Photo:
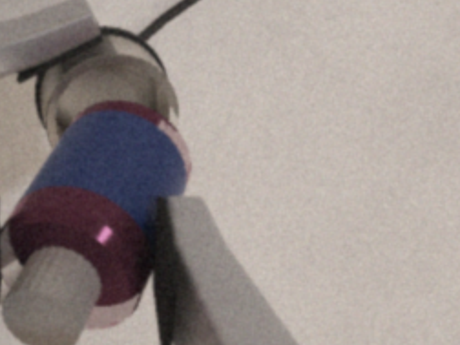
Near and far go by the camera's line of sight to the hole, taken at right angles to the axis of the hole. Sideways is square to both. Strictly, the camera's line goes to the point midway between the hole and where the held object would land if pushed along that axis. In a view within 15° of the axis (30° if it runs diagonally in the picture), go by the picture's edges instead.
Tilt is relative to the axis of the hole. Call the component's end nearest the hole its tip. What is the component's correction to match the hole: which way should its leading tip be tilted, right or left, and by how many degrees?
Left, 28 degrees

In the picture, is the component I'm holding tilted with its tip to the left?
No

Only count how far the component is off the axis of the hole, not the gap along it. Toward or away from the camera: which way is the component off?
Toward the camera
